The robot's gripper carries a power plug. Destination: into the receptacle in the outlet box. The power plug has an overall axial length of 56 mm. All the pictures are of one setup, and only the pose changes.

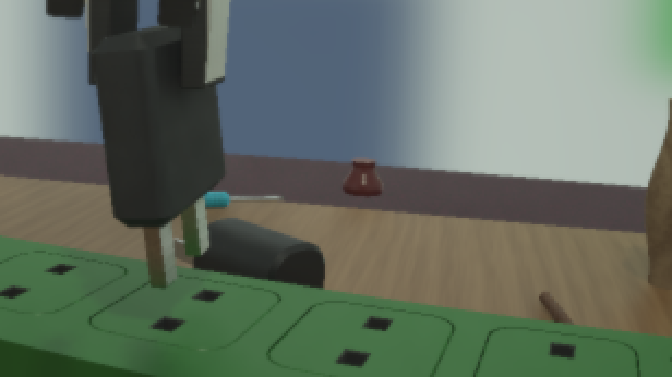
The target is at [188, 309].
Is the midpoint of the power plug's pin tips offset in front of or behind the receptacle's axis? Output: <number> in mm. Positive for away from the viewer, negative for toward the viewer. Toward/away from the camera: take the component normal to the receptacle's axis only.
0.9
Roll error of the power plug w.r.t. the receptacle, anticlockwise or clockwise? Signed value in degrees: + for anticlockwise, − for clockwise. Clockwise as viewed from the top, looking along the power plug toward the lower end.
5
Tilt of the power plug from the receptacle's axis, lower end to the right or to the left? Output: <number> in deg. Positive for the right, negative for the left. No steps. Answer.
7
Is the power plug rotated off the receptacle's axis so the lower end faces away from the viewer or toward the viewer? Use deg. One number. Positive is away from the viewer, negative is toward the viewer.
1
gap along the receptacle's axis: 10.0 mm

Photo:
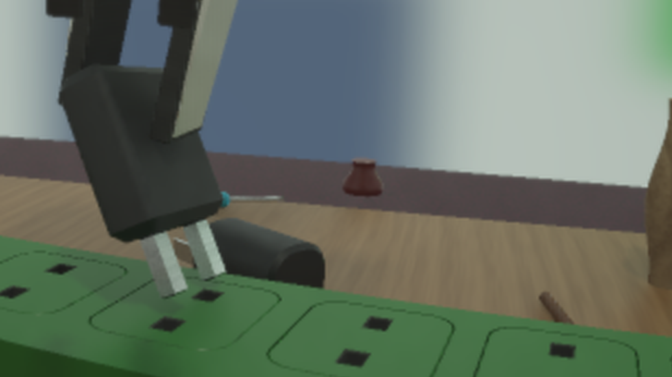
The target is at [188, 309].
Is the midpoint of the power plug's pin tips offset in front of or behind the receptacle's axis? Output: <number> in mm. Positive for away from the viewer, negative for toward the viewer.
6.3
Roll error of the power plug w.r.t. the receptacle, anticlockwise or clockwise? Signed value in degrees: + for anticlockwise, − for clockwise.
0
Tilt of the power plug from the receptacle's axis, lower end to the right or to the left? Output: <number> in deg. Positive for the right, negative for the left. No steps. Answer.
22
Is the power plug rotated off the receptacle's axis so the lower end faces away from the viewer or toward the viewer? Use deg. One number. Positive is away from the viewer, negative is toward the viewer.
-17
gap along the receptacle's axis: 3.7 mm

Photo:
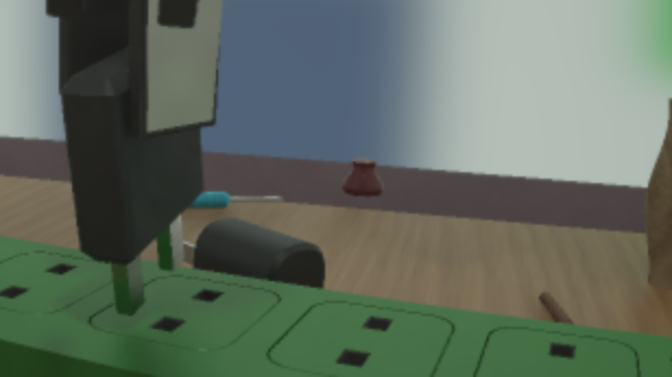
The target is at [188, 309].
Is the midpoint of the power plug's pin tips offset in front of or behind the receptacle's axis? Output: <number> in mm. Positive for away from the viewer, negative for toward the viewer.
0.1
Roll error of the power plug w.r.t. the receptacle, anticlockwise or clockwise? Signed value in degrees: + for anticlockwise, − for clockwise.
1
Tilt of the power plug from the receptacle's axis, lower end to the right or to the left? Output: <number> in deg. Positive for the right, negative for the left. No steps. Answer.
5
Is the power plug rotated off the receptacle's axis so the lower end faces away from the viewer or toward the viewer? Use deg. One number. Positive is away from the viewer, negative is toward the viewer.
10
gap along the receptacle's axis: 5.4 mm

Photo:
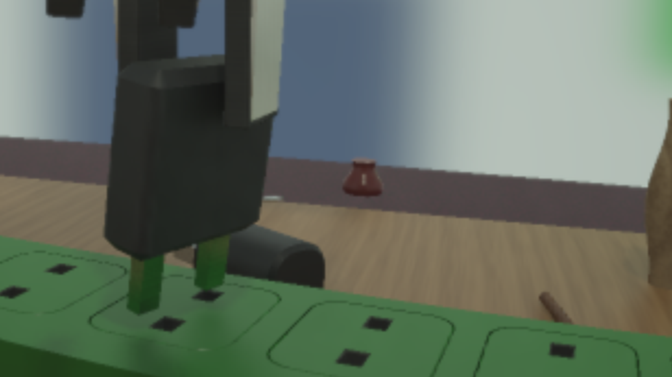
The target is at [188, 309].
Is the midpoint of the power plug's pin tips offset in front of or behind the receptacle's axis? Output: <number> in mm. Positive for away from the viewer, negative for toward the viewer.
-2.7
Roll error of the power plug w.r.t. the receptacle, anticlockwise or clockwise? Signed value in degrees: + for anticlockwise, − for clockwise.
-18
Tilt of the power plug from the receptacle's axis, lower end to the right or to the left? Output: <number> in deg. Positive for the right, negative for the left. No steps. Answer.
-5
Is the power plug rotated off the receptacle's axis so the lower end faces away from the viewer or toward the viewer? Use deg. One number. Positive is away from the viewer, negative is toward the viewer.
6
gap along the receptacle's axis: 3.8 mm

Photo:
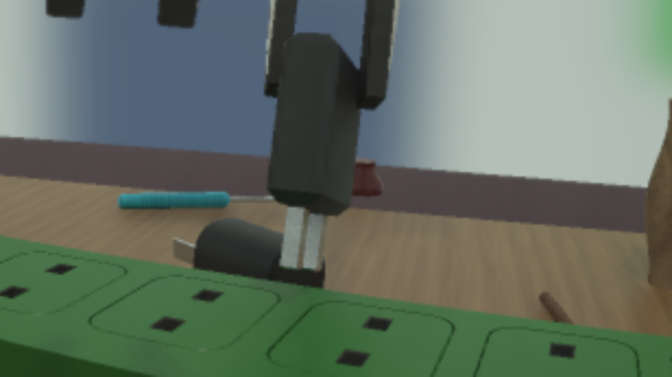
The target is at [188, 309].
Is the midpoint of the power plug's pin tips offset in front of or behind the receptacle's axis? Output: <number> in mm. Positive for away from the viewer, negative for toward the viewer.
14.6
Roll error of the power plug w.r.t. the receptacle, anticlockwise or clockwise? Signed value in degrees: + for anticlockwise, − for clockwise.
3
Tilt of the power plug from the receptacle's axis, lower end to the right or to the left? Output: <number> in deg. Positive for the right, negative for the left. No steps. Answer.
-5
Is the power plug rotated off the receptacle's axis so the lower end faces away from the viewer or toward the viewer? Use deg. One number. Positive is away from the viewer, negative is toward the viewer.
-16
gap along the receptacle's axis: 6.2 mm

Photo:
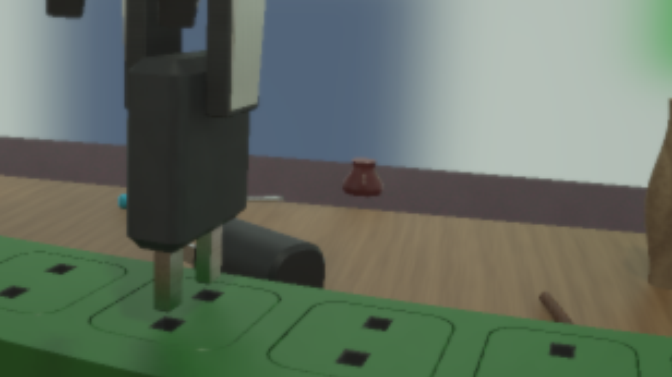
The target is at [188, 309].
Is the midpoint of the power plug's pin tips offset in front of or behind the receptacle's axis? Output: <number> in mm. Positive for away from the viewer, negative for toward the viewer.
0.0
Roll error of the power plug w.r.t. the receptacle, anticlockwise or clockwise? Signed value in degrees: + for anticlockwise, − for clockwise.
0
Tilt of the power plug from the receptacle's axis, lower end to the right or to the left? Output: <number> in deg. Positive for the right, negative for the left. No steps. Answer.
0
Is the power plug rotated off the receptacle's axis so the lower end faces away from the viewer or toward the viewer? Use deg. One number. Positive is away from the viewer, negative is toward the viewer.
0
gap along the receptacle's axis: 3.9 mm

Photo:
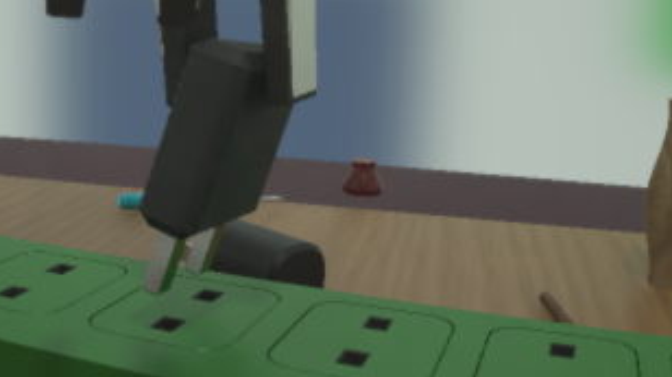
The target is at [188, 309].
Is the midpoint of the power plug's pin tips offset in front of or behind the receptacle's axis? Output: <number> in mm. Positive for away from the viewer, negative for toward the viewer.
-4.6
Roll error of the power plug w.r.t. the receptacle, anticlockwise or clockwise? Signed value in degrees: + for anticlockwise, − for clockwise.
0
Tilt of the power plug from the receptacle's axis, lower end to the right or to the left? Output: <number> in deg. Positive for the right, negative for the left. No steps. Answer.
-17
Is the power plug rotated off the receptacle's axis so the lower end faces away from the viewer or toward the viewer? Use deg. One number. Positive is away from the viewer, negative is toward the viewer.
3
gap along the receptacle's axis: 8.8 mm

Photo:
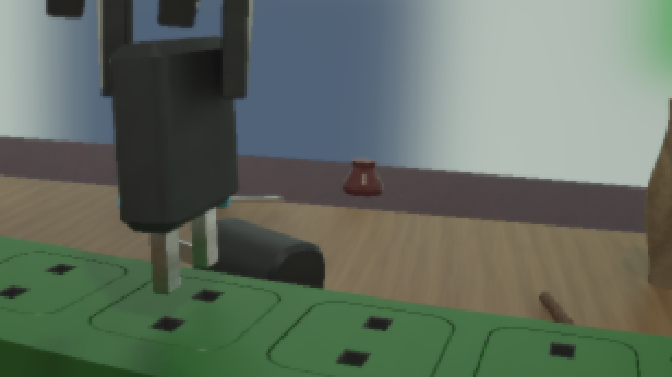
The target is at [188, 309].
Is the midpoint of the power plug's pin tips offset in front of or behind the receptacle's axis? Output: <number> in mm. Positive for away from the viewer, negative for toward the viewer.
2.5
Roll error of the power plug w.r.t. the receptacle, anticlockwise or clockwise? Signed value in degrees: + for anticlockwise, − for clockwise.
1
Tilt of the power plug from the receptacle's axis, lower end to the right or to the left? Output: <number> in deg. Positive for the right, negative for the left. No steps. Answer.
4
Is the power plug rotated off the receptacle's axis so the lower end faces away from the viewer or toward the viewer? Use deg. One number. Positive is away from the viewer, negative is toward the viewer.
-2
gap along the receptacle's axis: 7.1 mm
